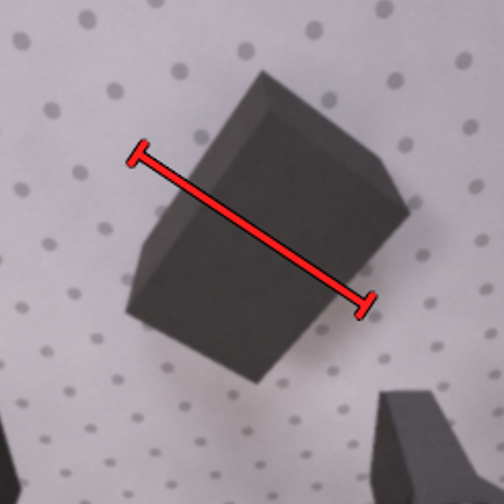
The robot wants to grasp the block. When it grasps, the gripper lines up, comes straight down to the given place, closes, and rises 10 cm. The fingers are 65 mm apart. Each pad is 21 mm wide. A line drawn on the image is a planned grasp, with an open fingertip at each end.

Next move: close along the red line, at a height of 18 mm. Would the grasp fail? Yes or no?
No
